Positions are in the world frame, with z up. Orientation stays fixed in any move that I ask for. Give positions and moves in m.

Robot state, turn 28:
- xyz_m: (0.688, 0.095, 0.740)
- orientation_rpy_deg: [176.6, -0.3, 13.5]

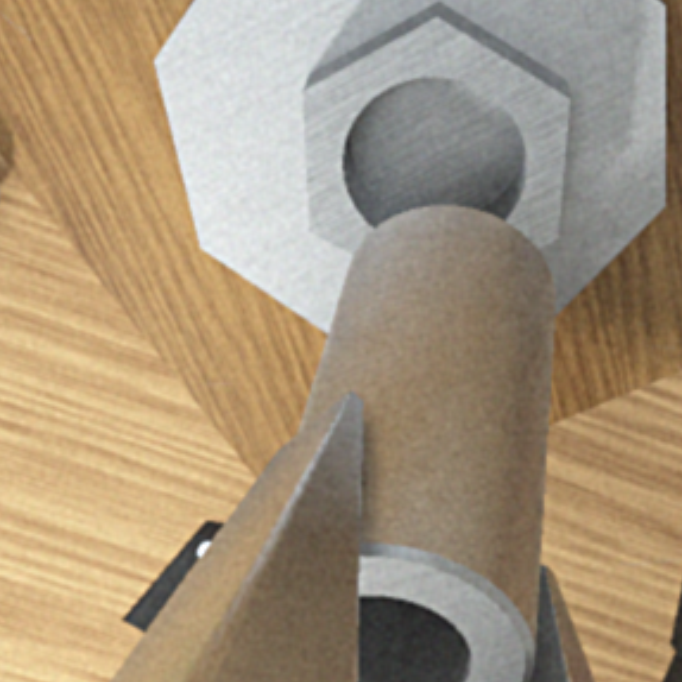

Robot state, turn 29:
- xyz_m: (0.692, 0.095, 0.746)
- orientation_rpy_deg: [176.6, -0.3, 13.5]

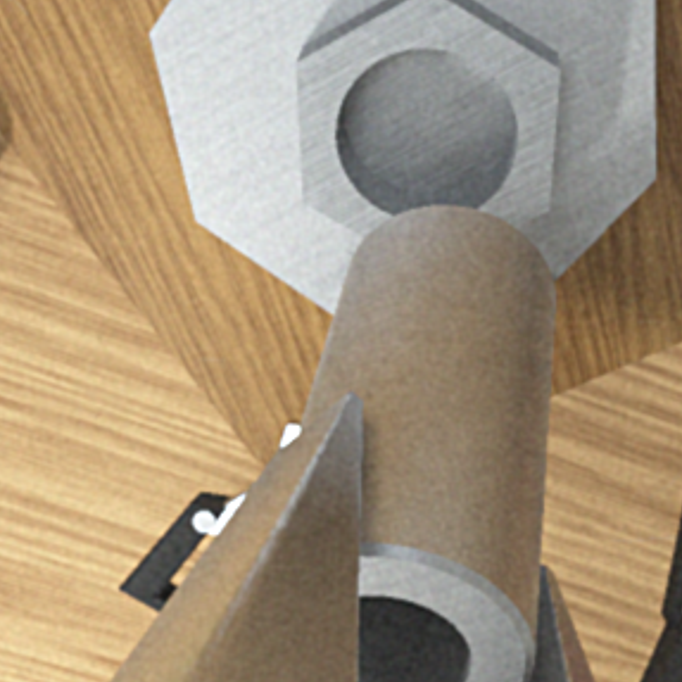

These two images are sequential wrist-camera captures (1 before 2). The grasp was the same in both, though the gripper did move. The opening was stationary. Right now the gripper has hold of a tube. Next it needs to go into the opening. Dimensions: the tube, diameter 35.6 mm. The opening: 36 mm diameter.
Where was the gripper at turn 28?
(0.688, 0.095, 0.740)
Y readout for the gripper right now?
0.095 m
